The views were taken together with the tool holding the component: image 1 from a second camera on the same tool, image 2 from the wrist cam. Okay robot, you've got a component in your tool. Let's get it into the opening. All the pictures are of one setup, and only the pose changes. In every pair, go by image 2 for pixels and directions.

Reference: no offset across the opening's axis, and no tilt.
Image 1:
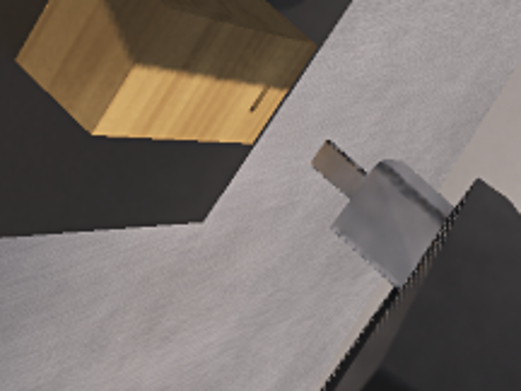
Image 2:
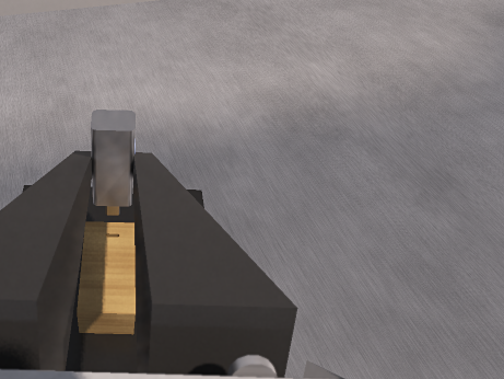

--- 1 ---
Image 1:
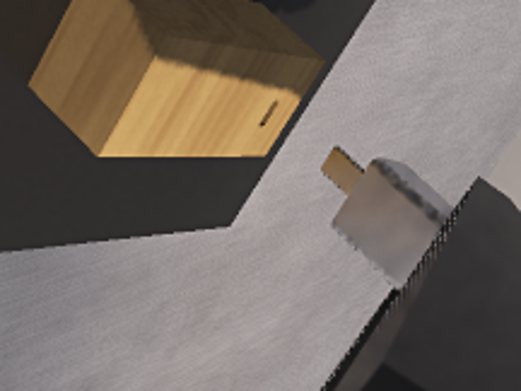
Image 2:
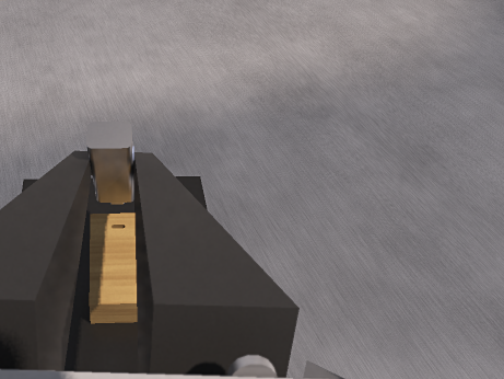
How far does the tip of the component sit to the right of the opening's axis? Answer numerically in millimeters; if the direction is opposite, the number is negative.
-1

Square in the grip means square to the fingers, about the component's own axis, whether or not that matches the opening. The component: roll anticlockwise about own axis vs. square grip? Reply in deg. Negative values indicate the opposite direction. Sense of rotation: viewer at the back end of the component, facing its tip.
0

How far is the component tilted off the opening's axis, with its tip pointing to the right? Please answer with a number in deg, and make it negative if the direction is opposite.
3
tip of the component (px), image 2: (117, 202)

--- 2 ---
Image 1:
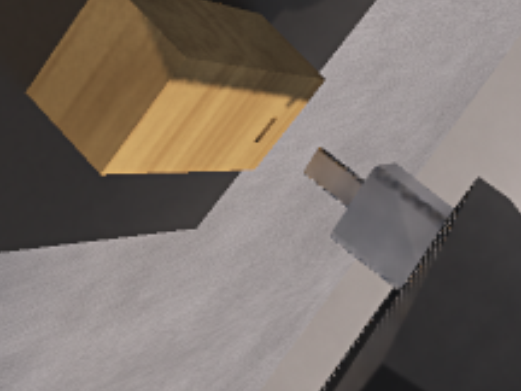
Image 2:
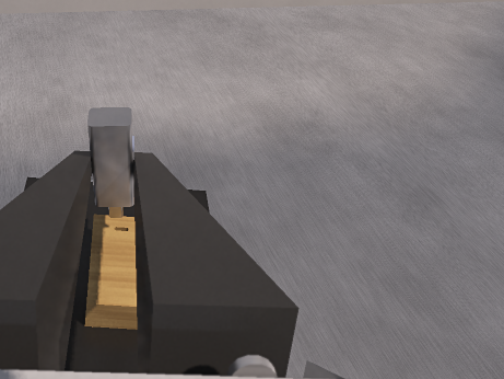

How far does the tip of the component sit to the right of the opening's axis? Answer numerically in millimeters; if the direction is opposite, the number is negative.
-3

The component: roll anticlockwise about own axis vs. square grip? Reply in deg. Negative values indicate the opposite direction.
0

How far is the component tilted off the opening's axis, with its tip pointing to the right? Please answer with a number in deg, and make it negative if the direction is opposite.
7
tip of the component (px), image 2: (116, 216)

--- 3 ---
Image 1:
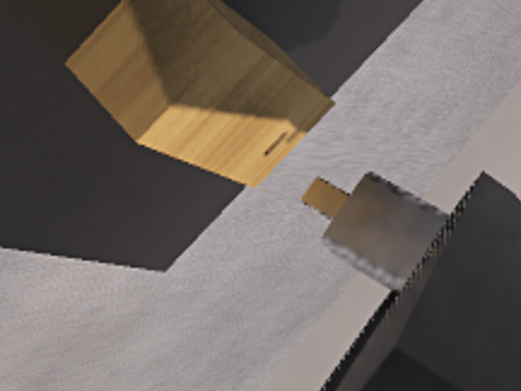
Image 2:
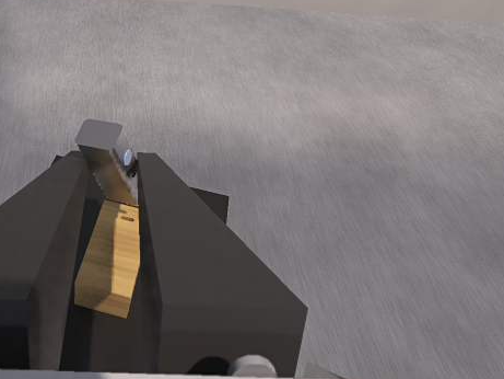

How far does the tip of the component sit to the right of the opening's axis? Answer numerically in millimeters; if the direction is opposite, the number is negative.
1

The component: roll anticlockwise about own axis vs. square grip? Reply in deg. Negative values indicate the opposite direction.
-20

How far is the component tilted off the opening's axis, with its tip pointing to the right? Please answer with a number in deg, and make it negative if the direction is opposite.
17
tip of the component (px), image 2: (132, 203)

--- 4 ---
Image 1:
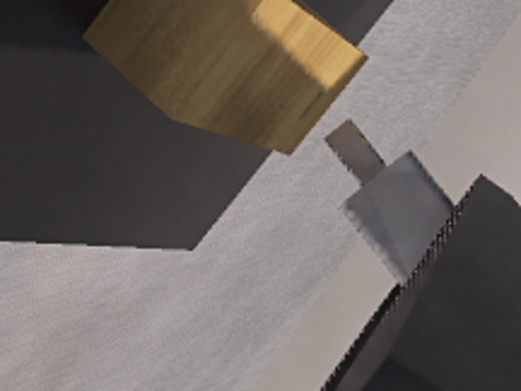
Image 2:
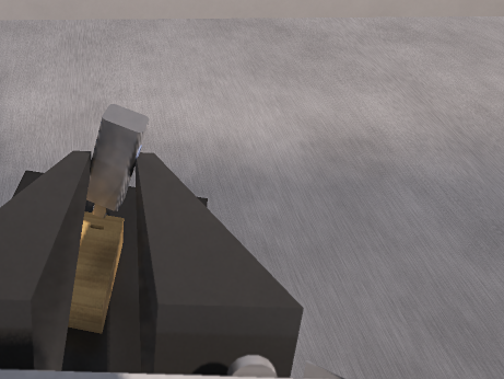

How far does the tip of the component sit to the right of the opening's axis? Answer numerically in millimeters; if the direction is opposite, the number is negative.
0

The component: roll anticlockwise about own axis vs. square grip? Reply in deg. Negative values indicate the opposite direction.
-17

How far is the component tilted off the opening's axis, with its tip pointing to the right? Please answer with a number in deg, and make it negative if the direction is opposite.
-11
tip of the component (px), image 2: (98, 215)

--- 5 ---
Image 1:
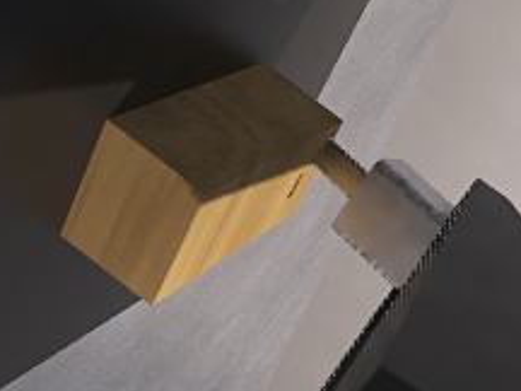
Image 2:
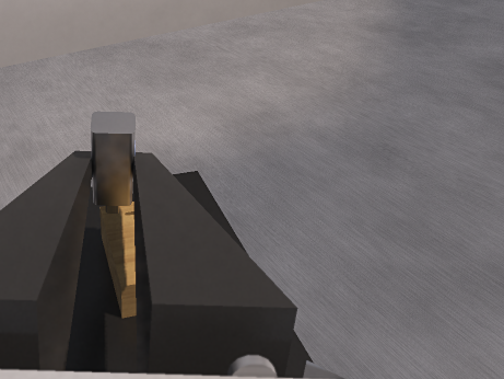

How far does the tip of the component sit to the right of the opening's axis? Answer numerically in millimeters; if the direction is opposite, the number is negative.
-7

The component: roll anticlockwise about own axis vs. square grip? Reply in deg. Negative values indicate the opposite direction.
0

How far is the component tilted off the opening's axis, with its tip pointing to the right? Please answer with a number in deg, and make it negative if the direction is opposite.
-2
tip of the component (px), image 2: (112, 212)
